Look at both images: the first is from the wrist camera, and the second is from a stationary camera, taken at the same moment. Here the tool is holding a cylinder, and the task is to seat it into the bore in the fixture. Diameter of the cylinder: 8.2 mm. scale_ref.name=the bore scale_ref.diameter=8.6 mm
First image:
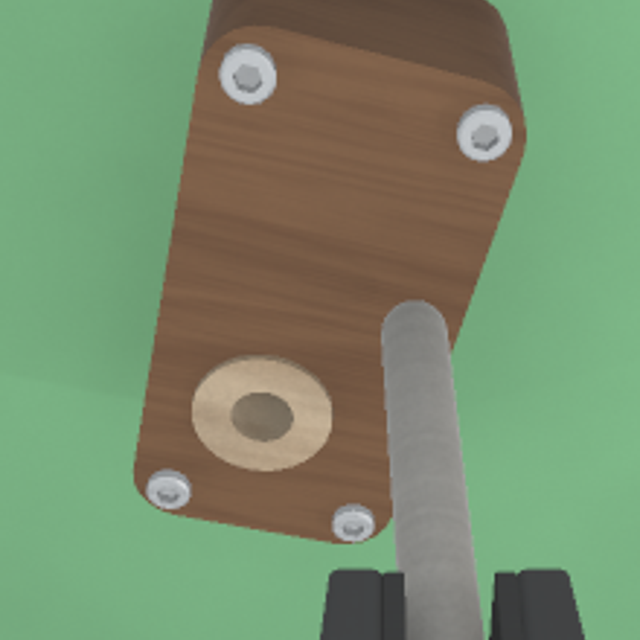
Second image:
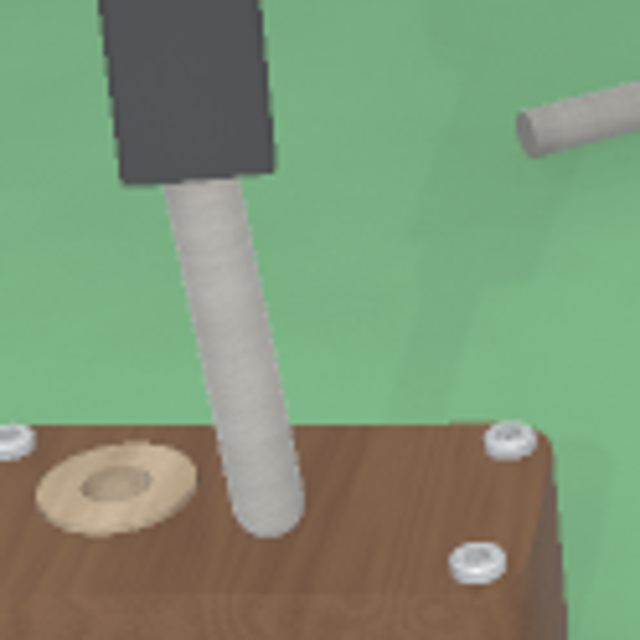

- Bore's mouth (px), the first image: [262, 417]
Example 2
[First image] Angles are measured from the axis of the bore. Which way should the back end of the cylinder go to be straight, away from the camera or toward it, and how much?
Toward the camera, 3 degrees.
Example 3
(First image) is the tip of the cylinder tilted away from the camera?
no
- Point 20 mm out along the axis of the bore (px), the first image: [253, 515]
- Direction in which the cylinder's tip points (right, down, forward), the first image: [-0.04, -0.75, 0.65]
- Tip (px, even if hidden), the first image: [412, 314]
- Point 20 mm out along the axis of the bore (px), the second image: [93, 339]
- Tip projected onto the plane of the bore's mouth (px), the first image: [411, 301]
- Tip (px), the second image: [274, 530]
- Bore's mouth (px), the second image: [116, 484]
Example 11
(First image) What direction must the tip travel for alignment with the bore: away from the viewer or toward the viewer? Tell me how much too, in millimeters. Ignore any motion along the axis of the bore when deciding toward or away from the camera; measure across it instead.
Away, 19.3 mm
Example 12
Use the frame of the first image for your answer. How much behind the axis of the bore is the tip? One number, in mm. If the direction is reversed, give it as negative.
-19.3
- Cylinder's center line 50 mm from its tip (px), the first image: [441, 620]
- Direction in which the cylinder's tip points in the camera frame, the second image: [0.13, 0.87, 0.47]
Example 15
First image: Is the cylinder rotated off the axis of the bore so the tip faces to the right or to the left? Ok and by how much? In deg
Left, 2 degrees
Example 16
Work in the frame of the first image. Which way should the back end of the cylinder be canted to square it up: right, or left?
It should be canted left.
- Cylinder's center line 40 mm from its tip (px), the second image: [211, 229]
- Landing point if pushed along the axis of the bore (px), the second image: [277, 551]
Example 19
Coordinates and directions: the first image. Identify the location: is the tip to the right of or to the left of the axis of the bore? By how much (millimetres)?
Right, 19.5 mm
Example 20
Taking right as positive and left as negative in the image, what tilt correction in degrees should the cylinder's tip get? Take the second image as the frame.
-3°
